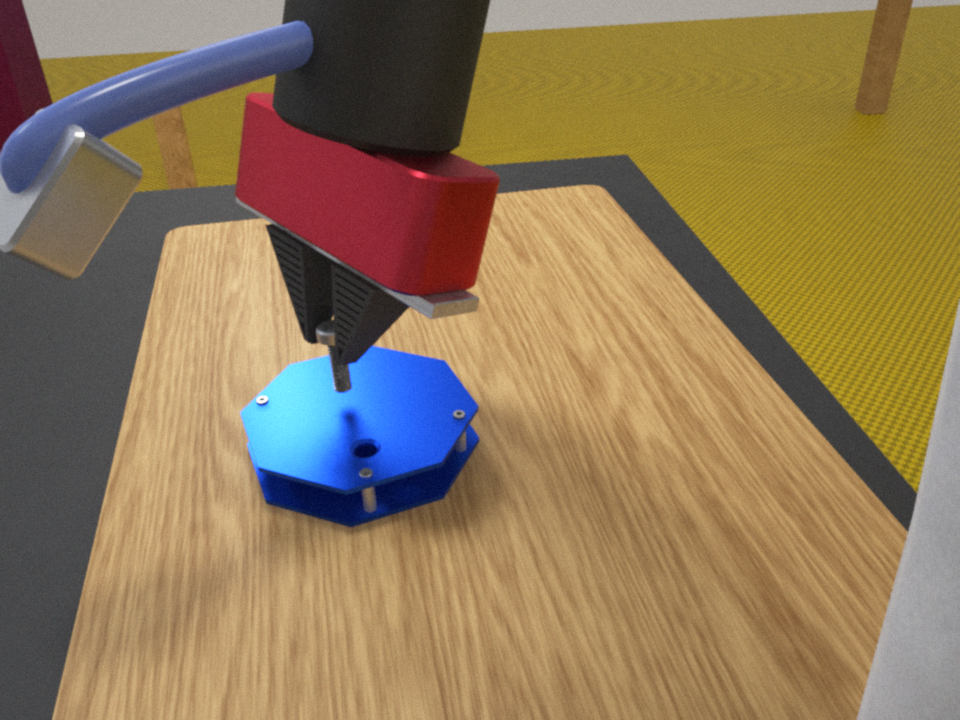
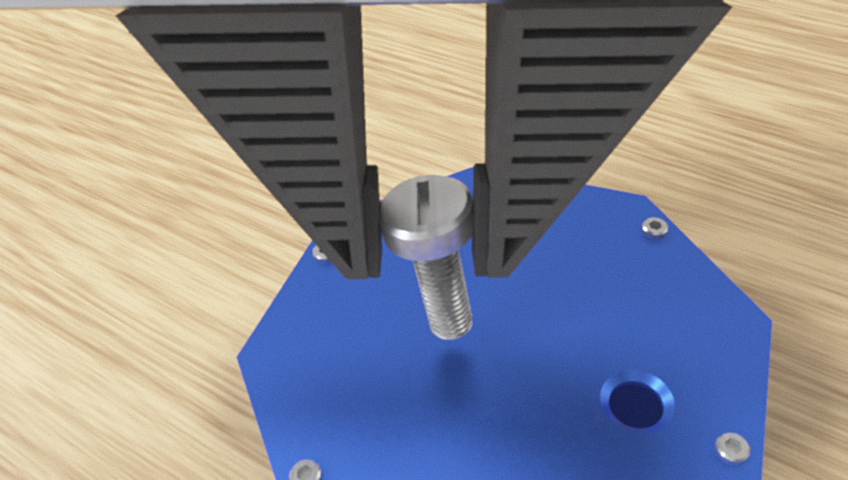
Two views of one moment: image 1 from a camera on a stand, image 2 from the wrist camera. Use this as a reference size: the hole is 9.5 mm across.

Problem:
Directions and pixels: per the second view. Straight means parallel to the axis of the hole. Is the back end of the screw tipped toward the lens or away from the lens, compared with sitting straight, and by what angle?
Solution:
Away from the lens, 2°
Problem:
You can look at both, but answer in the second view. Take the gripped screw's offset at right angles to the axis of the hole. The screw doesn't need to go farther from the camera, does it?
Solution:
No, it doesn't.
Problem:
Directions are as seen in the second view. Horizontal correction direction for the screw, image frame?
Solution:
right
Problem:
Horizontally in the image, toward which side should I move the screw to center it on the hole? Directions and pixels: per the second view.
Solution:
The right.
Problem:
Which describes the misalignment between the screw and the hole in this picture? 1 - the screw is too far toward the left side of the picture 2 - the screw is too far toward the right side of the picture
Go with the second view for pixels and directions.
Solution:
1
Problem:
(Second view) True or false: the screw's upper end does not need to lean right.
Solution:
false
